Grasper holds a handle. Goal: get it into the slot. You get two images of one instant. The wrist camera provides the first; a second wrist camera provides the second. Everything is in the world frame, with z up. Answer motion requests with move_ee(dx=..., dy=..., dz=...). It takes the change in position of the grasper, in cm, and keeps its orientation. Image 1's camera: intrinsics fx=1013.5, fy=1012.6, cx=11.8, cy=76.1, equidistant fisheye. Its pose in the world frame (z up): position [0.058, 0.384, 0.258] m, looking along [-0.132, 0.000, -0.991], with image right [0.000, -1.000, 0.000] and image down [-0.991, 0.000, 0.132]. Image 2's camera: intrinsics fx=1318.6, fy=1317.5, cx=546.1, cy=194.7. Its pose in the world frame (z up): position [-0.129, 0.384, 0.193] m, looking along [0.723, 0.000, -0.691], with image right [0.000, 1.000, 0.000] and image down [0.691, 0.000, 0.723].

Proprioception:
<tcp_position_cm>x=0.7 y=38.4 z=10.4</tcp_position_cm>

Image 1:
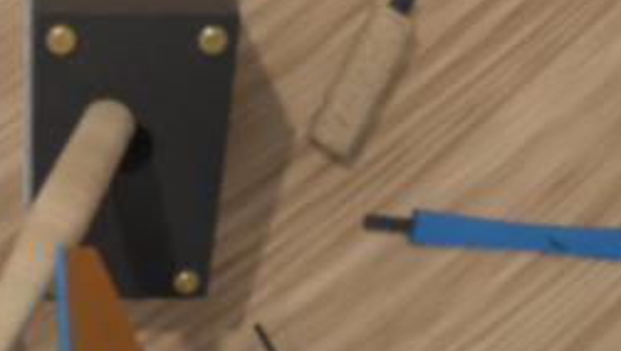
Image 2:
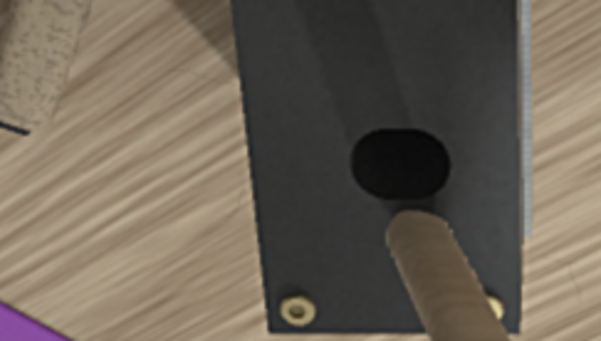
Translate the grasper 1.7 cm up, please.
move_ee(dx=0.0, dy=0.0, dz=1.7)
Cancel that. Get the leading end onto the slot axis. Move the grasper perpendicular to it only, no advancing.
move_ee(dx=-0.9, dy=-0.1, dz=-0.3)
